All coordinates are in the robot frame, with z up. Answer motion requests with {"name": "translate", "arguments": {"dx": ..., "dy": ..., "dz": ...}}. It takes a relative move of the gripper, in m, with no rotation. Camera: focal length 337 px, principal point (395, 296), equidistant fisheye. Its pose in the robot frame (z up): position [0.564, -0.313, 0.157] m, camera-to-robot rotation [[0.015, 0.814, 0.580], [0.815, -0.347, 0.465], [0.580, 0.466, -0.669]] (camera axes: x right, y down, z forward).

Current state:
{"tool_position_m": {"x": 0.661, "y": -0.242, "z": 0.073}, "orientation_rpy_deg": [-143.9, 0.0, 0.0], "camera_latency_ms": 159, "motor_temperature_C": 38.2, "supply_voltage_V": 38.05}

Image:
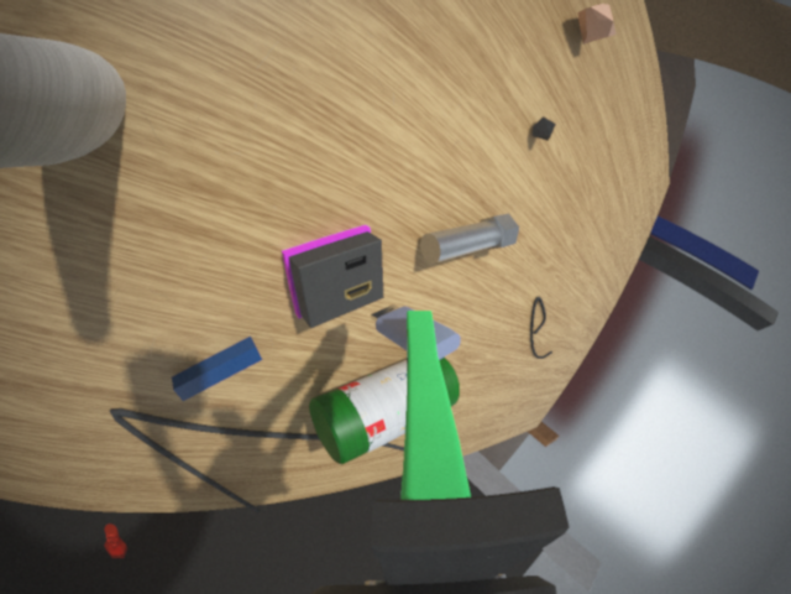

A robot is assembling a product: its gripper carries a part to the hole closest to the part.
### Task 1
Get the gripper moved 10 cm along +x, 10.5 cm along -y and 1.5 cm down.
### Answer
{"name": "translate", "arguments": {"dx": 0.100, "dy": -0.105, "dz": -0.015}}
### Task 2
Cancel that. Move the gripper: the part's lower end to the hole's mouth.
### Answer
{"name": "translate", "arguments": {"dx": 0.000, "dy": 0.000, "dz": -0.024}}
